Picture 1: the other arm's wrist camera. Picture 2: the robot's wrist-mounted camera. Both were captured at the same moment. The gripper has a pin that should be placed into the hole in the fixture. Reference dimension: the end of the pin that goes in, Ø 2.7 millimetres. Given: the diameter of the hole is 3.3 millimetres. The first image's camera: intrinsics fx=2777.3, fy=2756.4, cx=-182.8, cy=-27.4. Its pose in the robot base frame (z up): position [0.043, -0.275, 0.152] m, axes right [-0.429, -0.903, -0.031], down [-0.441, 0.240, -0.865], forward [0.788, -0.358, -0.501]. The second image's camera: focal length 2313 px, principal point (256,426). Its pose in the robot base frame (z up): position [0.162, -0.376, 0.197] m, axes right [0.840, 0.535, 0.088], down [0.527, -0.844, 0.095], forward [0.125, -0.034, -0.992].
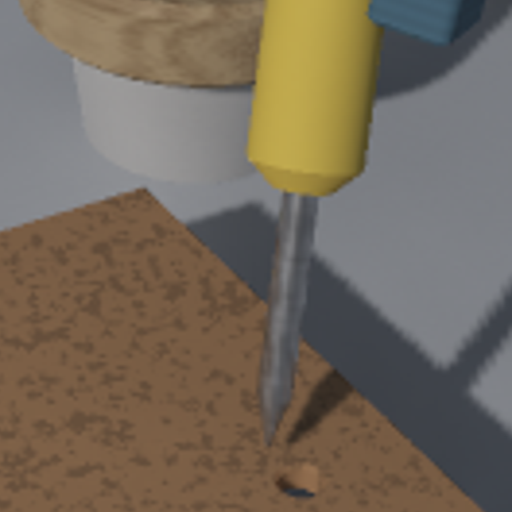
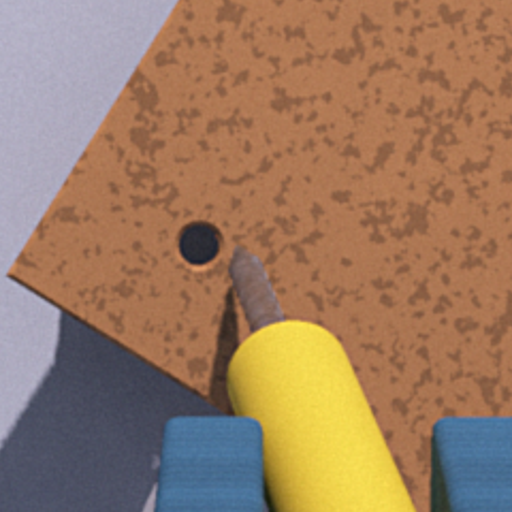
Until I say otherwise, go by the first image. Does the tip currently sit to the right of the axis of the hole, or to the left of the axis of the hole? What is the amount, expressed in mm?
left, 2.6 mm

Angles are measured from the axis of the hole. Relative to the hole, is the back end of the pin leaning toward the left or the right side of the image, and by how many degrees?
Toward the right side, 3 degrees

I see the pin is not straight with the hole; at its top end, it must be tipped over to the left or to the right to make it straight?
It must be tipped to the left.

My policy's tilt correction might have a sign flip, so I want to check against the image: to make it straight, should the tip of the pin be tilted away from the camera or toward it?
The tip should be tilted away from the camera.

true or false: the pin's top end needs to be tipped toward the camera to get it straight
true

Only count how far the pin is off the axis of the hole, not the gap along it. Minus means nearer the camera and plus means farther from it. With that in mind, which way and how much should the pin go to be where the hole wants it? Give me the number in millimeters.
-1.1 mm
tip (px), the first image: (267,445)
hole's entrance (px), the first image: (300,480)
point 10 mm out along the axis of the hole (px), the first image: (308,375)
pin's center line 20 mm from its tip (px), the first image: (302,185)
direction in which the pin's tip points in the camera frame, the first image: [-0.11, 0.99, 0.13]
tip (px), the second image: (237,247)
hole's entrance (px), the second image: (199,245)
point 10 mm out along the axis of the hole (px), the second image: (208,248)
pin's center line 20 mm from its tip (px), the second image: (283,364)
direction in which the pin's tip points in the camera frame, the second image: [-0.17, -0.48, 0.86]
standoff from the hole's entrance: 2.1 mm
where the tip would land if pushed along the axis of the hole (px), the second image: (235,246)
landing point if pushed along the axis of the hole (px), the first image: (266,467)

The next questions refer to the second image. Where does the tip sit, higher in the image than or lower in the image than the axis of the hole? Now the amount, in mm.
lower, 0.1 mm
